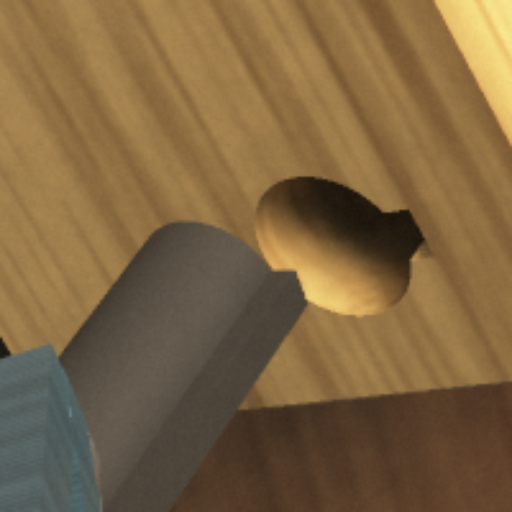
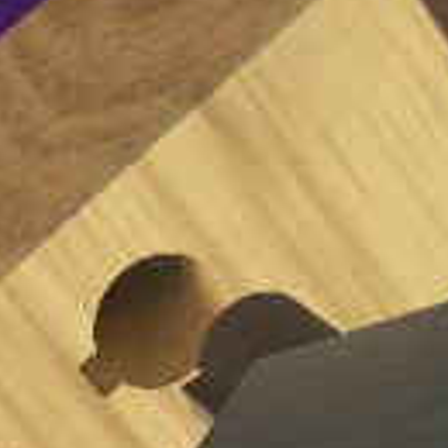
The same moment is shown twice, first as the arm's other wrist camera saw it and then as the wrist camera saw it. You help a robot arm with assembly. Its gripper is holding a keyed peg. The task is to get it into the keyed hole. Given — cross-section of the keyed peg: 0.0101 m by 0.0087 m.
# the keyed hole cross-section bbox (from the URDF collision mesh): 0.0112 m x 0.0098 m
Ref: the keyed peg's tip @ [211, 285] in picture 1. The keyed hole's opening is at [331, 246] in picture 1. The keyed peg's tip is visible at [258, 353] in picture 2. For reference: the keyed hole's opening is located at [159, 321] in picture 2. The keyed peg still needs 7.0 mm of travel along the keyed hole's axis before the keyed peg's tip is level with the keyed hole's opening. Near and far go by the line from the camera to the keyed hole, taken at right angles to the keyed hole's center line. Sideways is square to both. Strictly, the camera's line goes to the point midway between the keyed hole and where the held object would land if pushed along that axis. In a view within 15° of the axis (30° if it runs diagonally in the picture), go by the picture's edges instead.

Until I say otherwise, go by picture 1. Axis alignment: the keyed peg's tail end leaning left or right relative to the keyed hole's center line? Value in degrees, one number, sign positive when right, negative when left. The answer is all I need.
1.2
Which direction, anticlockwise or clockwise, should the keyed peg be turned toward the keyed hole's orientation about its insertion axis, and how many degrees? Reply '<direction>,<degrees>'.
anticlockwise,10.7
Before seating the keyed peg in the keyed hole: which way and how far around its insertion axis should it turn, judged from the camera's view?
counterclockwise 10.7°
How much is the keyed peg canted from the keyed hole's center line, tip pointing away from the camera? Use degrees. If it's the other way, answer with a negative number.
1.1
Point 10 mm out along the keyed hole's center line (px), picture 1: [253, 355]
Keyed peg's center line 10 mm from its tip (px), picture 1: [130, 398]
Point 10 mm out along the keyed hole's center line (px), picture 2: [222, 368]
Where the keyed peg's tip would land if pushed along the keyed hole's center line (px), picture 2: [213, 321]
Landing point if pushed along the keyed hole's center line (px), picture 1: [267, 211]
